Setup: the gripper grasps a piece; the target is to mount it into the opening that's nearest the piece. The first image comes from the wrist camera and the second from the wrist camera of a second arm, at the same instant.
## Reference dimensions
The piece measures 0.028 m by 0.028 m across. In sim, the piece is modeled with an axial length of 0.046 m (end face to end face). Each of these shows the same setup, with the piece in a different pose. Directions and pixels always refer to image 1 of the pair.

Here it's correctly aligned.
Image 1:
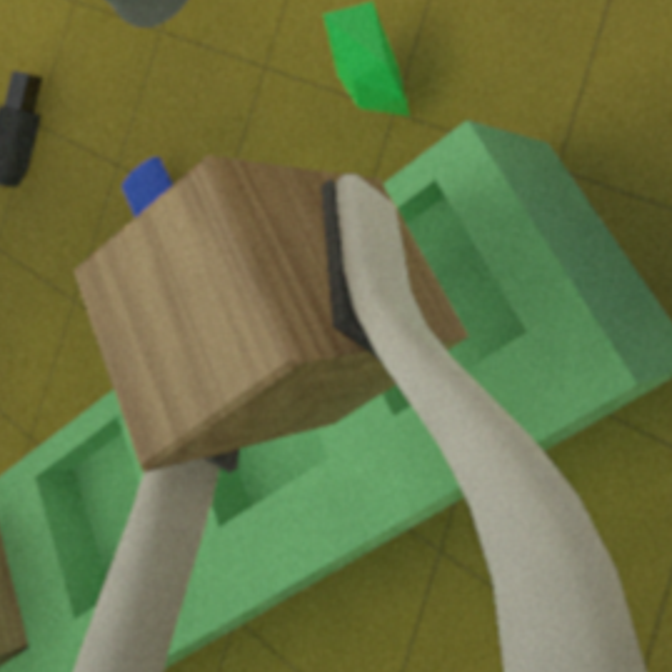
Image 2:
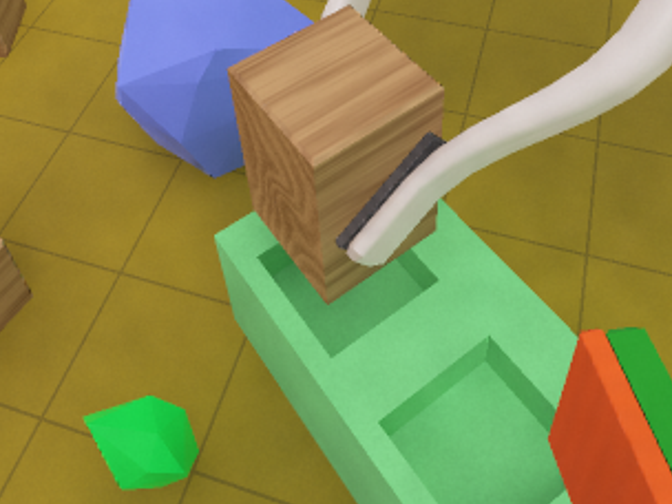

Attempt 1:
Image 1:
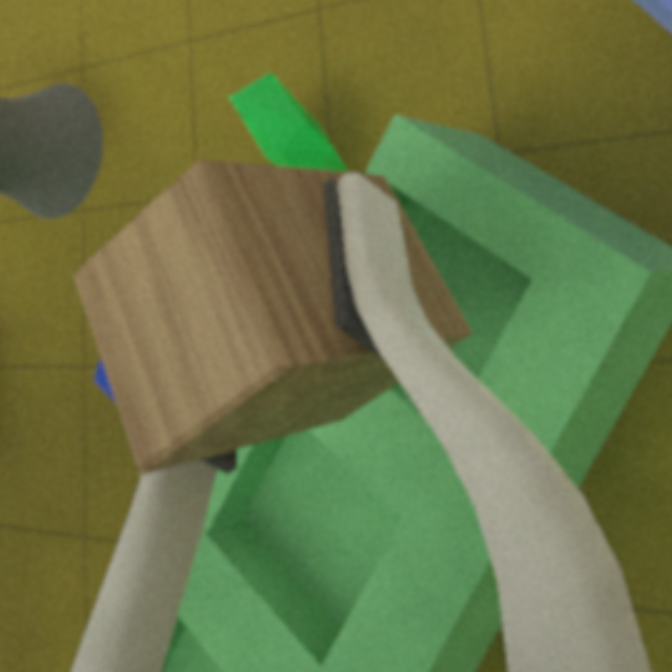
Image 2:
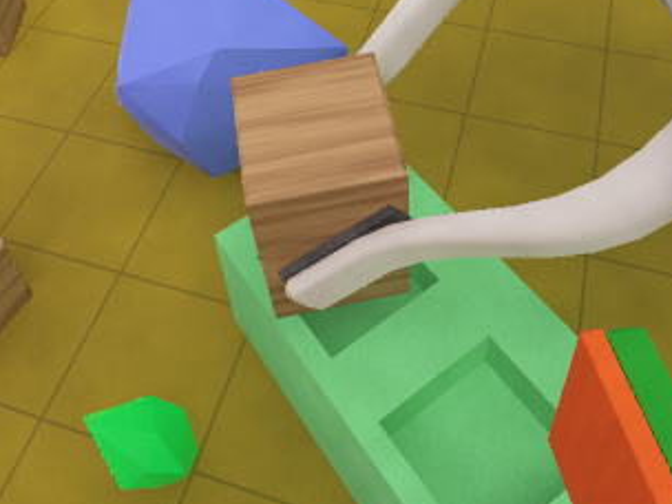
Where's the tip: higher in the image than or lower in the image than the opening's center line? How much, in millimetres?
higher, 2.1 mm
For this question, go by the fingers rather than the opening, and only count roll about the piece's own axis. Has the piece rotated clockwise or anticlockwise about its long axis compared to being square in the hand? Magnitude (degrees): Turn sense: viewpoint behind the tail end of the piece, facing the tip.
0 degrees
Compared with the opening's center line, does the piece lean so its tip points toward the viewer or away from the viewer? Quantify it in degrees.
toward, 4 degrees
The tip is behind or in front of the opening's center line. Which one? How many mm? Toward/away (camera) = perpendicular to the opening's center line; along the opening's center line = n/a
behind, 2.6 mm
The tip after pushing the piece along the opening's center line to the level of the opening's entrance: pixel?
(401, 292)

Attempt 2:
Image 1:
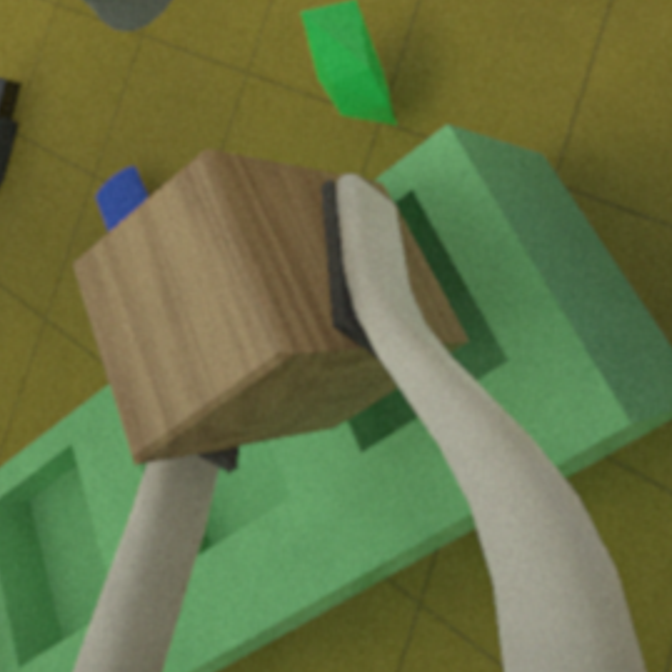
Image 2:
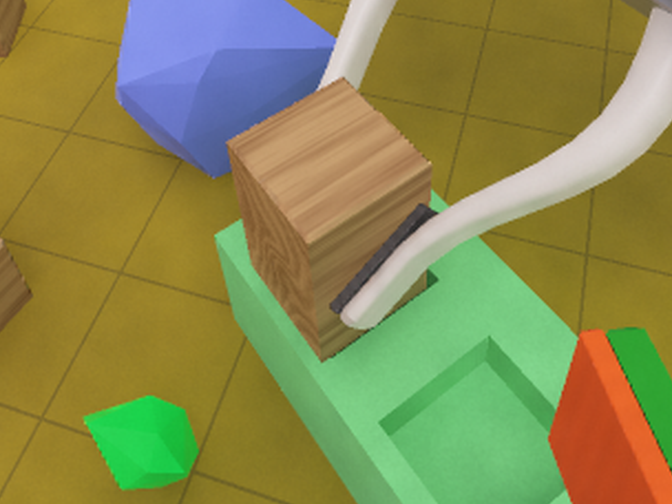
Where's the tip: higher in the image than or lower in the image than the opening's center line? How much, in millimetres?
higher, 2.4 mm
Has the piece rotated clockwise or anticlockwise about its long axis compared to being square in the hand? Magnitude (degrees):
0 degrees
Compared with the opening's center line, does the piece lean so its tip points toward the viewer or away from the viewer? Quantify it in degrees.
0 degrees
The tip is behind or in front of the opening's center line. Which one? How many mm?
behind, 3.4 mm
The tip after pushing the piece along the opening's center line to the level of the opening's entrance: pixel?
(368, 303)
